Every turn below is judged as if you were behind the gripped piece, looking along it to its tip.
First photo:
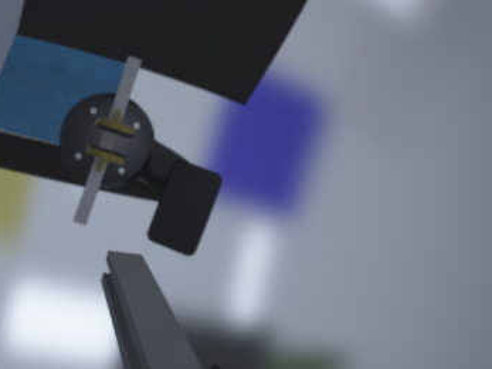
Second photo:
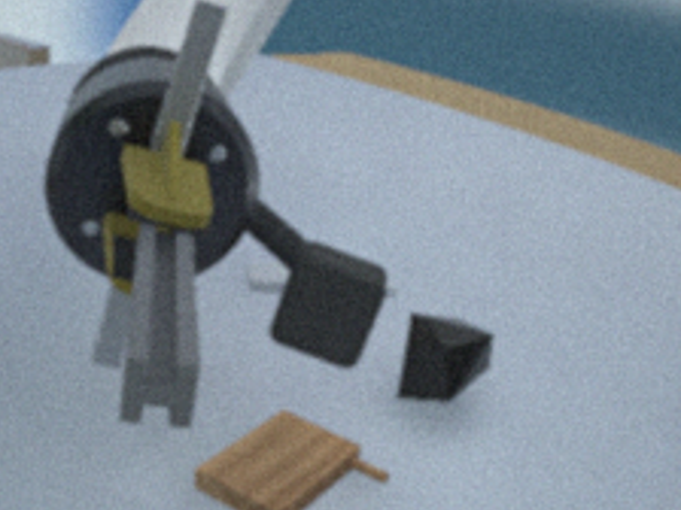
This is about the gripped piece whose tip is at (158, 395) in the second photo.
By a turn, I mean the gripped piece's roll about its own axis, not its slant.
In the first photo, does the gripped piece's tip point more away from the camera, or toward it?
Away
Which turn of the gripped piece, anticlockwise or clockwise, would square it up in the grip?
Anticlockwise
